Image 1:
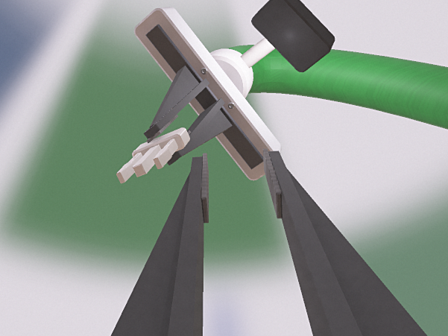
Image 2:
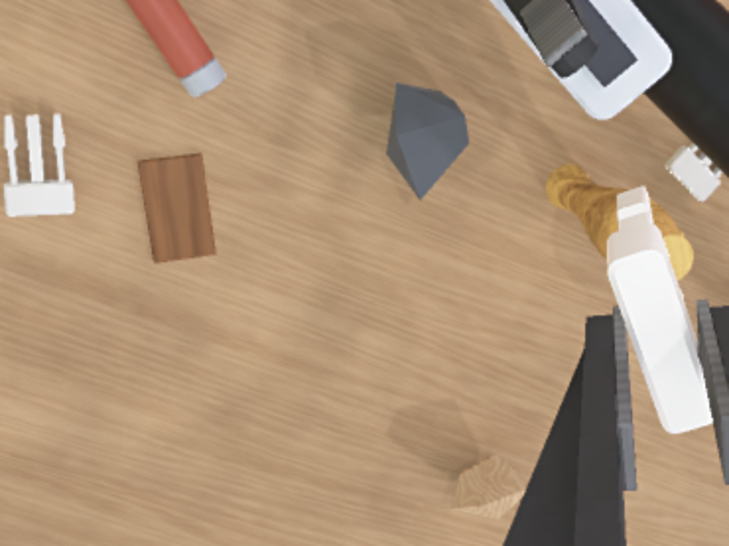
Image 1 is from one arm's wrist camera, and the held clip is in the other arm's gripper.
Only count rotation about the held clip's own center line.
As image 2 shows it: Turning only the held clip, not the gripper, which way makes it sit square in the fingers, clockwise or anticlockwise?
clockwise
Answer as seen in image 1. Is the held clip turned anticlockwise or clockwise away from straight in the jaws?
clockwise
